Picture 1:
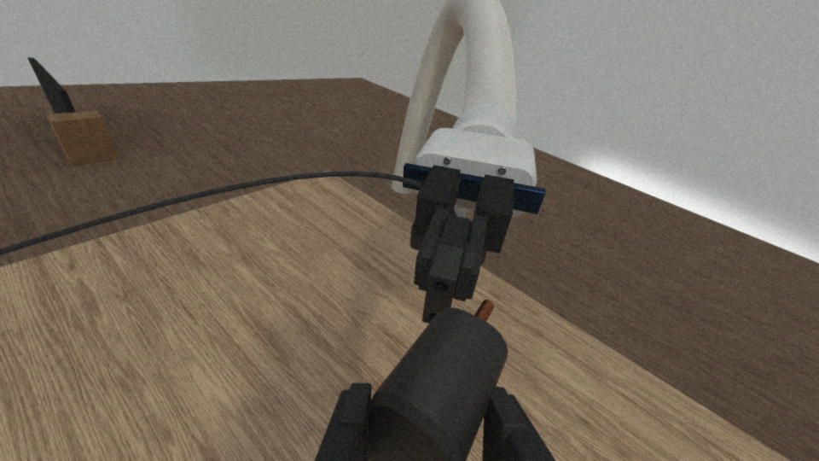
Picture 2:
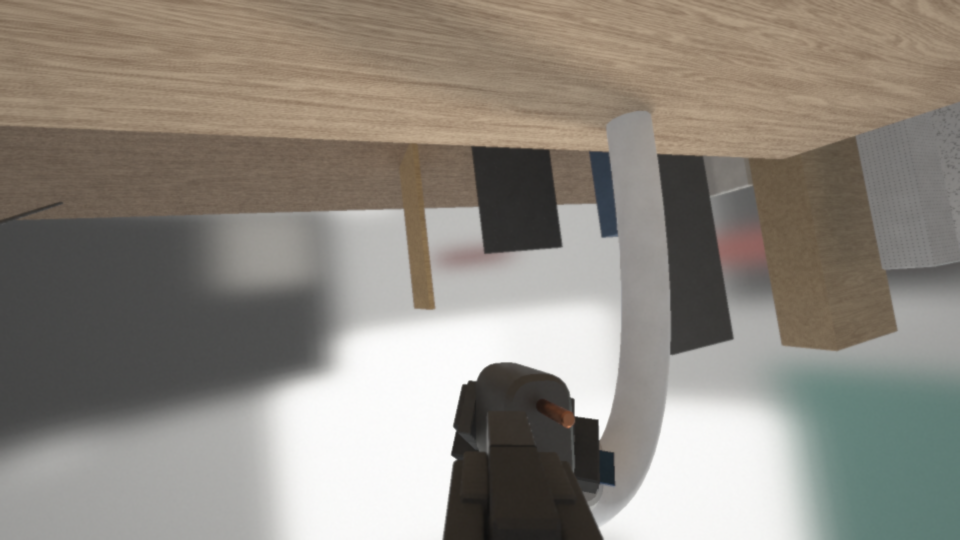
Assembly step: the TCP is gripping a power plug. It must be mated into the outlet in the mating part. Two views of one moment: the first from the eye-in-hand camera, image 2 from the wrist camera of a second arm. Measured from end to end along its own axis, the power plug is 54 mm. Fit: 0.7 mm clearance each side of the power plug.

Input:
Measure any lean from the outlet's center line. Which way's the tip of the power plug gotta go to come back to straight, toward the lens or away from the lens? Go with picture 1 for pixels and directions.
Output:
Toward
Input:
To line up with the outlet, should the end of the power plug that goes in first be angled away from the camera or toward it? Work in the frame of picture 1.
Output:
toward
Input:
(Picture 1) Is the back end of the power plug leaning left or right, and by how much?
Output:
Left, 16°
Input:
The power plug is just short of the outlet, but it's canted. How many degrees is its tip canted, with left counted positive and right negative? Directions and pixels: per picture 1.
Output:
-16°
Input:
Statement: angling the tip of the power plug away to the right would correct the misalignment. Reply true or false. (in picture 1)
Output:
false
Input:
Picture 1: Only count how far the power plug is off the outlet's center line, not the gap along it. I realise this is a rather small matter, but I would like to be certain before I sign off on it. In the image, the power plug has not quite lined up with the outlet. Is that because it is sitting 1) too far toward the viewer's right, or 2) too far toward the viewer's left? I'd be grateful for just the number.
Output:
1
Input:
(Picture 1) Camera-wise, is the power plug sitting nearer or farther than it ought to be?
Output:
farther
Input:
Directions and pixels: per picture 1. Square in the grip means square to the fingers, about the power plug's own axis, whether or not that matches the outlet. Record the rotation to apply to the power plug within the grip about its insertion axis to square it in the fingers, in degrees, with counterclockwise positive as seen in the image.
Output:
+6°
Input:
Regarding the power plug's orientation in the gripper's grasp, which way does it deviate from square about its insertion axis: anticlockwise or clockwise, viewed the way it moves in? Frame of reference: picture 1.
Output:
Clockwise
